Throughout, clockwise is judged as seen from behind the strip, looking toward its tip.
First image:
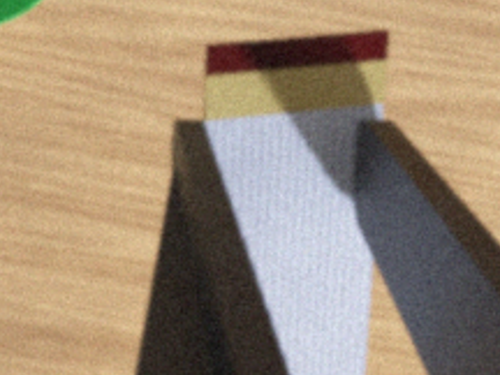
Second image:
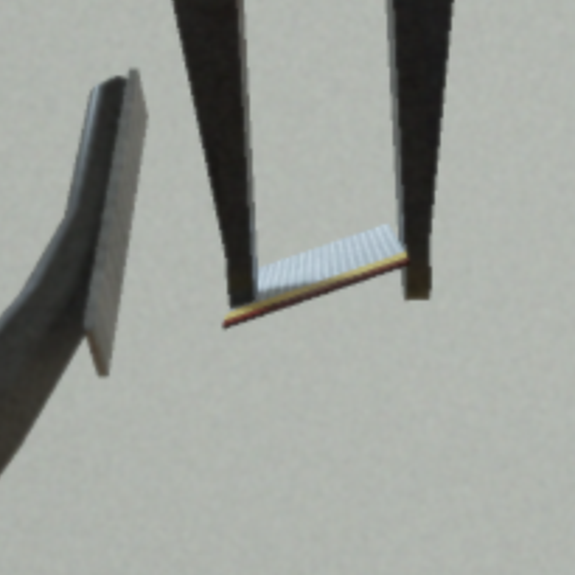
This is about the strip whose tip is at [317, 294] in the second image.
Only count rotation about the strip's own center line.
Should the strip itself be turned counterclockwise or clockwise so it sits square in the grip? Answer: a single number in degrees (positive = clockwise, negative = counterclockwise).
-16

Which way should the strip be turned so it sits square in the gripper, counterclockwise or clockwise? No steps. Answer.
counterclockwise
